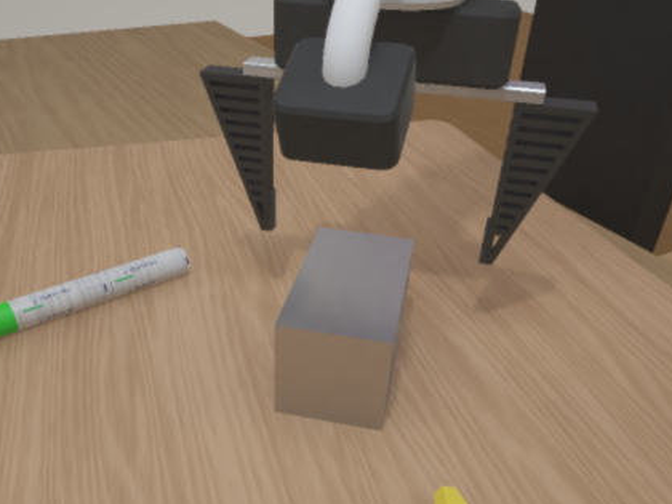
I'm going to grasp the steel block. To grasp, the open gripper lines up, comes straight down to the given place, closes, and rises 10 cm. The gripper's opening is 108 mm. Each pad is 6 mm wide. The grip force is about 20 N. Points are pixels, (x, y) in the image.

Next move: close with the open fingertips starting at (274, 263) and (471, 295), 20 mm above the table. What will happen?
It slips out as the fingers close.
